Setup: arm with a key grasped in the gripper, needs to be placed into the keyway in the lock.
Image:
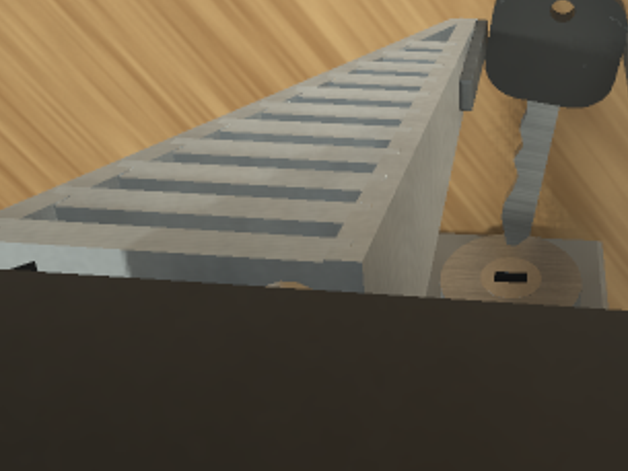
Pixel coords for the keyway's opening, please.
(510, 277)
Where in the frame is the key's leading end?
(511, 240)
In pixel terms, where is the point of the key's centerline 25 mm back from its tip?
(534, 135)
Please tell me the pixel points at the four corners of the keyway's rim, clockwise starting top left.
(494, 271), (527, 273), (526, 283), (493, 281)
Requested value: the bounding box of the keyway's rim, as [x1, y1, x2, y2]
[493, 271, 527, 283]
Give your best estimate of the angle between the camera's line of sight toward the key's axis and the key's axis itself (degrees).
48
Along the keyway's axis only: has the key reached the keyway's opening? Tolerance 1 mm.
no
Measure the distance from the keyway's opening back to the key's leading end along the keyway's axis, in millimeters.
9
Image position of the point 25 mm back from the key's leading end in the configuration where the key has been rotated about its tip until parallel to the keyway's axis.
(513, 127)
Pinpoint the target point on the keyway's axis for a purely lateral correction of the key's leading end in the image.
(511, 241)
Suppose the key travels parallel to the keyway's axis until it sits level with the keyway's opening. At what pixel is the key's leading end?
(510, 276)
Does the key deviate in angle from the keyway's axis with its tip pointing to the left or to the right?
left
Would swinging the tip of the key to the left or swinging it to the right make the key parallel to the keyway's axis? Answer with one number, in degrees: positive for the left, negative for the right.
-9
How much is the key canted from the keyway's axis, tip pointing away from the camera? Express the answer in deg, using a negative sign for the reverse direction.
5
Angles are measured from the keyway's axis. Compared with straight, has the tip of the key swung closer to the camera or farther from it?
farther
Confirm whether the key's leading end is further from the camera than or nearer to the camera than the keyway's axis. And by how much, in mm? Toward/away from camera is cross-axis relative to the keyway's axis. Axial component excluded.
0 mm
